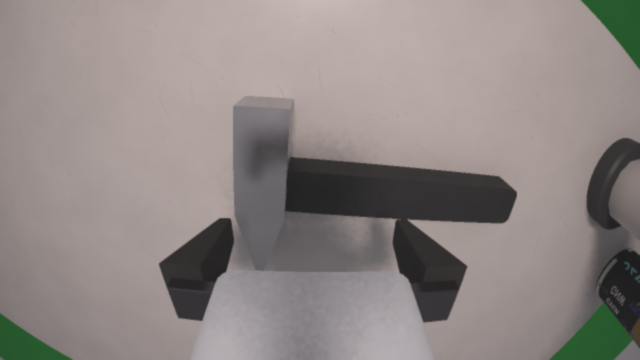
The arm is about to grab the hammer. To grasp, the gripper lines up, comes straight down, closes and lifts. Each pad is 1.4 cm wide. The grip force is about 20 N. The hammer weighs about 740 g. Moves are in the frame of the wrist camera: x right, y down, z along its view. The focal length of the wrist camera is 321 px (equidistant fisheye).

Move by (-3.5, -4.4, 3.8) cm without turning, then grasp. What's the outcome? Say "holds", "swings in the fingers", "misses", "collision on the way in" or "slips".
holds

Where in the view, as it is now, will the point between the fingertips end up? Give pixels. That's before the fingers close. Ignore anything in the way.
(256, 146)

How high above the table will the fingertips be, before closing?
1.4 cm

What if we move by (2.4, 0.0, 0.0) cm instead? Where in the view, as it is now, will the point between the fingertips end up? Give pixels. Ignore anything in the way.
(364, 231)

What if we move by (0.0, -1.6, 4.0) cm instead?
(314, 194)

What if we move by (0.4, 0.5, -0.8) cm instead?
(321, 245)

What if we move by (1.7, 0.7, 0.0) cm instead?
(349, 245)
